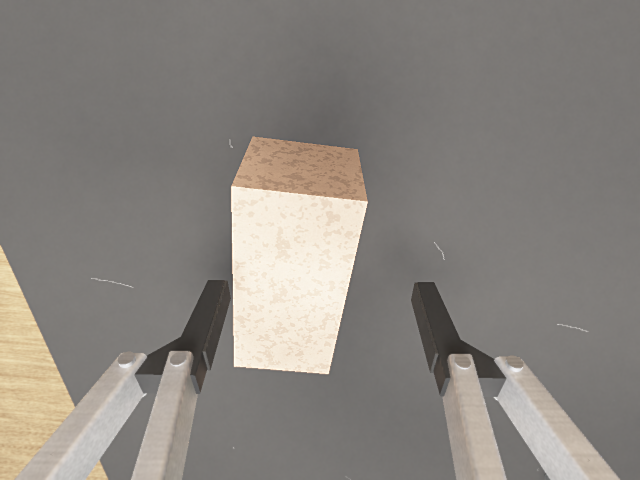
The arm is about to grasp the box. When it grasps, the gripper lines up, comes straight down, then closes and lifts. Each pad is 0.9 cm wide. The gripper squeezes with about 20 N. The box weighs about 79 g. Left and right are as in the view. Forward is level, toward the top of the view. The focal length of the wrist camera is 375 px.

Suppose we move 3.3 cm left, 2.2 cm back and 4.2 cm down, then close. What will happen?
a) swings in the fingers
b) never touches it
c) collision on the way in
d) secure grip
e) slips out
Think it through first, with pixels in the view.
Open fingertips: [188, 263] and [325, 264]
Their height above the table: 3.3 cm
Way in: a finger hits the box at [326, 283].
Answer: c

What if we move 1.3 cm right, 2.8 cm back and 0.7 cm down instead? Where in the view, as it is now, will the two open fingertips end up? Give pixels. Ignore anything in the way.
[269, 324] and [429, 326]

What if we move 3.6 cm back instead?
[240, 349] and [400, 351]
